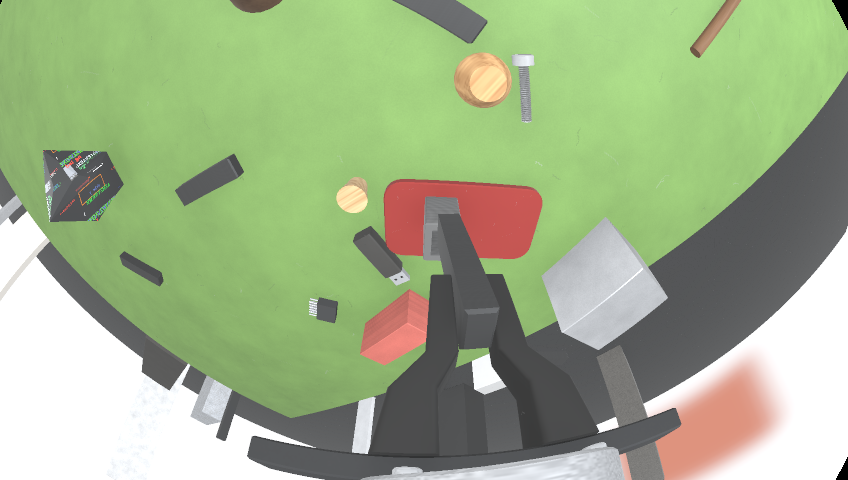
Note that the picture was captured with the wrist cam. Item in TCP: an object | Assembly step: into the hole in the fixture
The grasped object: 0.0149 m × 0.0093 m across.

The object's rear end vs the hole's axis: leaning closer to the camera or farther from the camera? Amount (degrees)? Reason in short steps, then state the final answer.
If it were straight, the object would be seen about 35° from end-on
It's seen about 26° from end-on
Its rear end leans 35 - 26 = 9° closer to the camera, so its tip points farther from the camera
Answer: 9° closer
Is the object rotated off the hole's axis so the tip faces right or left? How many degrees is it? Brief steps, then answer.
Tip at (447, 228)
50 mm back along its center line: (469, 296)
If it were straight, that would be at (455, 317)
The difference has a component of 14.2 px right
At about 3.18 px/mm, that's 14.2 / 3.18 = 4.5 mm
Its rear end leans asin(4.5 / 50) = 5° that way, so its tip points left
Answer: 5° left
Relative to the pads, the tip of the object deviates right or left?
left
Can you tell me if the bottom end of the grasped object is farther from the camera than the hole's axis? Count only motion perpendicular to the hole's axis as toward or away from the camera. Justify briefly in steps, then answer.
Tip at (447, 228), hole at (441, 243)
Gap along the axis ≈ 17.3 mm
Pushed straight in, it lands at (445, 208)
Its miss has a component of 34.7 px closer to the camera
Scale that way ≈ 1.59 px/mm
Offset = 34.7 / 1.59 = 21.8 mm
Answer: no
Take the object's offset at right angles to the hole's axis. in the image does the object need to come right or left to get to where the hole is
left
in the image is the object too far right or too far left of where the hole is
too far right
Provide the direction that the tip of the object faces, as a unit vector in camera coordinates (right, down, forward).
[-0.04, -0.46, 0.89]
